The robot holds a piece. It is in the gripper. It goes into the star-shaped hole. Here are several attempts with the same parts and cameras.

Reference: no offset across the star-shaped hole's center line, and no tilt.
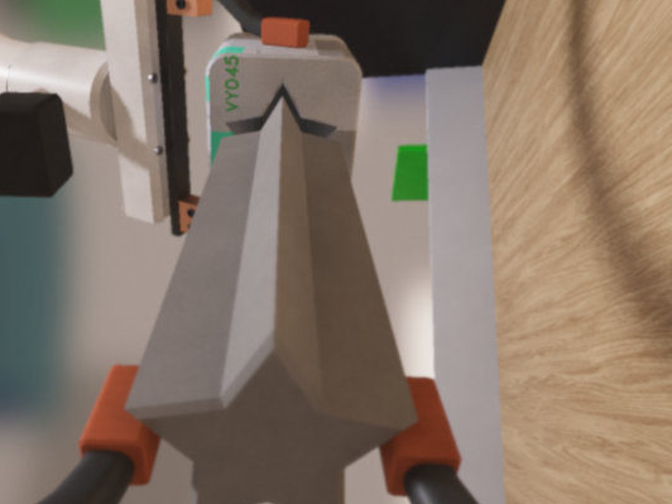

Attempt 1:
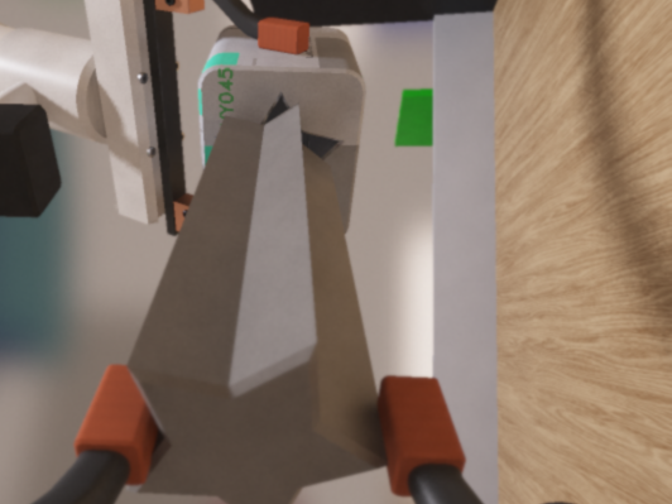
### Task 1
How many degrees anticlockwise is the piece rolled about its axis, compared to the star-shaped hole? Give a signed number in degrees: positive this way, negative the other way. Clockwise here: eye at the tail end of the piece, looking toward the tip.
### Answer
-24

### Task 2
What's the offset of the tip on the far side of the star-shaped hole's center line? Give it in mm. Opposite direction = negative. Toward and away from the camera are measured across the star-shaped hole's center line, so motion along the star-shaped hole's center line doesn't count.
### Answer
-1

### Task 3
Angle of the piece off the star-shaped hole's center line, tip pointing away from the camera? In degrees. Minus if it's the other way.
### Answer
6

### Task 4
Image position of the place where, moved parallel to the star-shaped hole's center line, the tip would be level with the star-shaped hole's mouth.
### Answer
(270, 154)
